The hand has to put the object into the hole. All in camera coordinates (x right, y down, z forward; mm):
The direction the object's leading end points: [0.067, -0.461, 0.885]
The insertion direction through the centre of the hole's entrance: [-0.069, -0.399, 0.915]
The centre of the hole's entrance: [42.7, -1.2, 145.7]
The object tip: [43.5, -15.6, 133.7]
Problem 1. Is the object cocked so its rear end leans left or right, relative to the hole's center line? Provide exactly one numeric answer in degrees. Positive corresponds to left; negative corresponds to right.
8
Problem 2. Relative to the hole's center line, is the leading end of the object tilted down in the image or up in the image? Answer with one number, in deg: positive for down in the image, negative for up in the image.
-4
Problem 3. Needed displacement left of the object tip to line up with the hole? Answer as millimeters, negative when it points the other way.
1
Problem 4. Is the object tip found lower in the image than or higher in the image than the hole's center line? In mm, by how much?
18 mm higher
